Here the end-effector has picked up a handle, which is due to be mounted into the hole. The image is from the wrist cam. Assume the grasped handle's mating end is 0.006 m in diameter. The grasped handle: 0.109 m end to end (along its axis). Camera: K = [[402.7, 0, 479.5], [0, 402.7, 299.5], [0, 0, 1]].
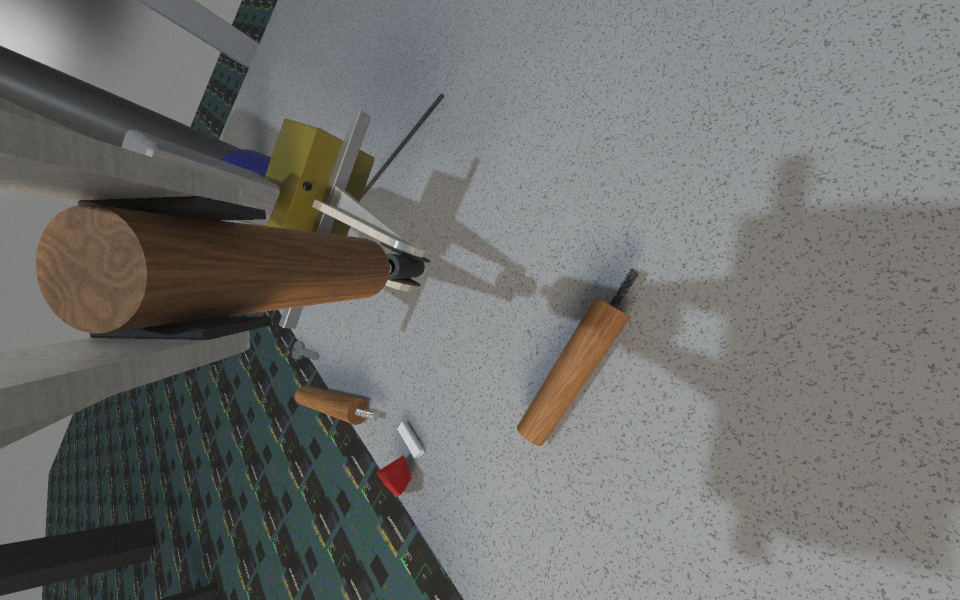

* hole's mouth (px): [386, 266]
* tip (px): [384, 268]
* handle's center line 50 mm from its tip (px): [319, 268]
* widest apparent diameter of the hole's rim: 17 px
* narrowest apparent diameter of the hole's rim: 16 px
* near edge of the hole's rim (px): [395, 266]
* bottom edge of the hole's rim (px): [387, 275]
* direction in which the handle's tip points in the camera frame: [0.13, -0.08, 0.99]
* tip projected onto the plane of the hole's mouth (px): [394, 268]
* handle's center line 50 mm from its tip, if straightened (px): [319, 268]
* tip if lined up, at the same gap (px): [376, 266]

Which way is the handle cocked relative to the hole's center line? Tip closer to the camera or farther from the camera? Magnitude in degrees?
0°

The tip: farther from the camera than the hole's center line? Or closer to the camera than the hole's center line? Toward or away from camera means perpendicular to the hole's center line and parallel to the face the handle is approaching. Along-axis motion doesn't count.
closer

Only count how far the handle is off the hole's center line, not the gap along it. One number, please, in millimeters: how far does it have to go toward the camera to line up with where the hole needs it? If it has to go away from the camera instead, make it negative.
-3.6 mm

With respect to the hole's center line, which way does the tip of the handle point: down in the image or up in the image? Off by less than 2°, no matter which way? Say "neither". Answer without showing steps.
neither
